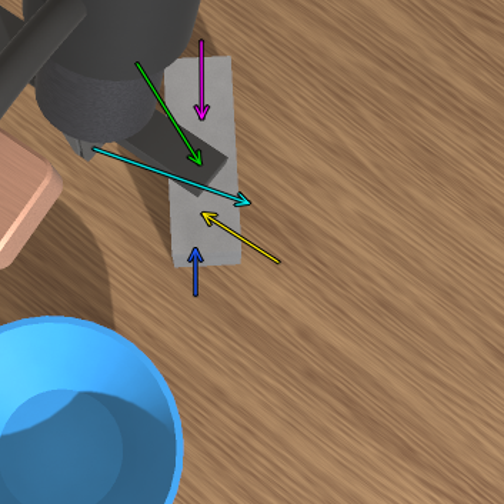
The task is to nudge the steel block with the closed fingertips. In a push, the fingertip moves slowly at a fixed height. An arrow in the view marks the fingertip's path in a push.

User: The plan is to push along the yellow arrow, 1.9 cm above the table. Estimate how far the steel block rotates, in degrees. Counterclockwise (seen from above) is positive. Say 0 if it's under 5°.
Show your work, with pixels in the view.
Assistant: The push goes from [278, 262] to [203, 213].
In the view, it goes mostly left.
The center of mass is at [202, 163].
The push's line passes below the center of mass.
Pushing left, below the center of mass, turns it clockwise.
Answer: -23
